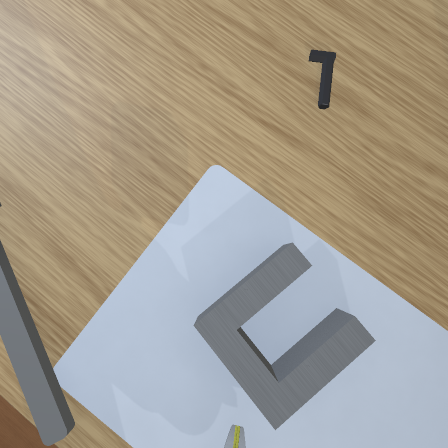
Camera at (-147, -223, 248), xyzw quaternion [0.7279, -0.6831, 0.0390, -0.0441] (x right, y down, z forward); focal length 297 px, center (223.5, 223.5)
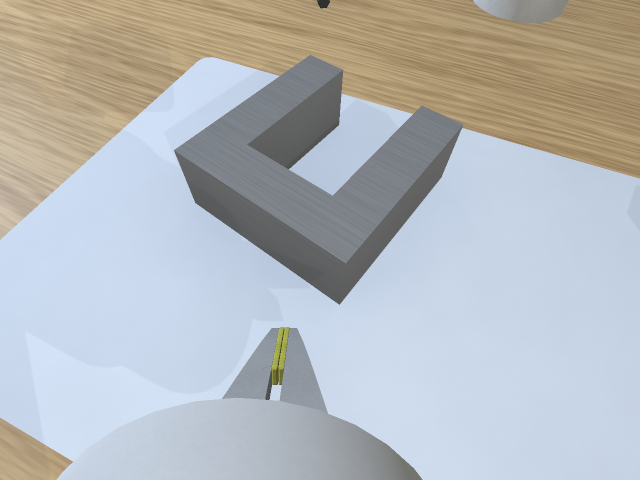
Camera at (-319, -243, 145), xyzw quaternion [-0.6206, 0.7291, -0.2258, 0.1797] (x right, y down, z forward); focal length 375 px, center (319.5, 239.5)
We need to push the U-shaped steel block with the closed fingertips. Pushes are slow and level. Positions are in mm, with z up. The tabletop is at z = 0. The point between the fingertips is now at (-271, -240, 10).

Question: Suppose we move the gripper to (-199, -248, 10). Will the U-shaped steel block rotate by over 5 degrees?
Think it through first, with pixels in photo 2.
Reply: The push goes from (284, 334) to (282, 187).
In photo 2, it goes mostly up.
The center of mass is at (314, 174). Projected to the push's height, it's at (314, 185).
The push's line passes left of the center of mass.
Pushing up, left of the center of mass, turns it clockwise.
Answer: Yes

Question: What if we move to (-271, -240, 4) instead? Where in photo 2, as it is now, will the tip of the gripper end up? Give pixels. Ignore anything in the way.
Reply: (285, 339)

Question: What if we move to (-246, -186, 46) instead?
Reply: (93, 245)

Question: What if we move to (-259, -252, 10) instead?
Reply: (310, 300)

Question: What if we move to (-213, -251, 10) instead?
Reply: (293, 209)
